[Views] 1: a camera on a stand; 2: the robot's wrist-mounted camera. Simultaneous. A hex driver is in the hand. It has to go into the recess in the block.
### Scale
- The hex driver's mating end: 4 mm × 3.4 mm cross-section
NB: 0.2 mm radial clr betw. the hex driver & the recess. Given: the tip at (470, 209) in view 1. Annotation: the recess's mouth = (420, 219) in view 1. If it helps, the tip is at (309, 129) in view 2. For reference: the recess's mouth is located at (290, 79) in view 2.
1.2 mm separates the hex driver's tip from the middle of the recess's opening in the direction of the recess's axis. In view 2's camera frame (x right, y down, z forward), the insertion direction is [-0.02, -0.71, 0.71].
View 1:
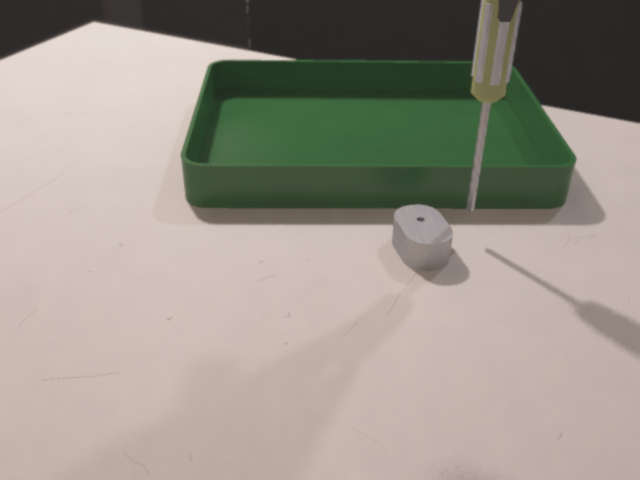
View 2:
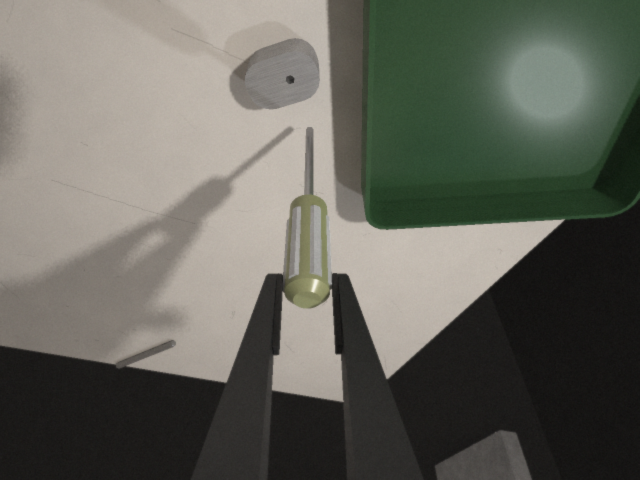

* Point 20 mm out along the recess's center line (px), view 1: (424, 184)
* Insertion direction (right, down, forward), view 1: [-0.02, 0.82, 0.57]
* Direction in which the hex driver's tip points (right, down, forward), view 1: [-0.01, 0.81, 0.58]
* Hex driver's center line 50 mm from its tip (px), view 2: (308, 188)
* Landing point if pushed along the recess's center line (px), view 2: (309, 128)
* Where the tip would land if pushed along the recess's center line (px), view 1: (469, 211)
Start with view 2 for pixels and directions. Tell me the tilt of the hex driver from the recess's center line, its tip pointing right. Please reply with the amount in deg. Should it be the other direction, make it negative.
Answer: +0.7
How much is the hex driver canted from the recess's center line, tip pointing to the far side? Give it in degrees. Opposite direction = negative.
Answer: +0.7
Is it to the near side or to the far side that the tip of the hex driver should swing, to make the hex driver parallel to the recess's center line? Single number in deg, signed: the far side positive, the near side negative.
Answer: -0.7
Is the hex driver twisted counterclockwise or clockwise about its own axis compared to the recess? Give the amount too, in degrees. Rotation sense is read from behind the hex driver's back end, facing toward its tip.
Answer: Can't tell exactly from this view: somewhere between 30.0 degrees clockwise and 1.0 degrees clockwise. A closer look or another angle would help.
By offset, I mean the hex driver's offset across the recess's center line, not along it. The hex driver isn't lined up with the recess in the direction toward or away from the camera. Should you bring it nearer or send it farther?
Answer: Nearer
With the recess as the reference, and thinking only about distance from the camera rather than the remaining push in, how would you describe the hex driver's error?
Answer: Further from the camera than the target
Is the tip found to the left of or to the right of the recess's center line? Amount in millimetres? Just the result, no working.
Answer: Right, 10 mm
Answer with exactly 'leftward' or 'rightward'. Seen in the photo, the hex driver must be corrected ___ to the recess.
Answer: leftward
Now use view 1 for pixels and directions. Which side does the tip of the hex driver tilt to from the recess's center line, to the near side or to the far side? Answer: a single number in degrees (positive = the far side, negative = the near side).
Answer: +0.8
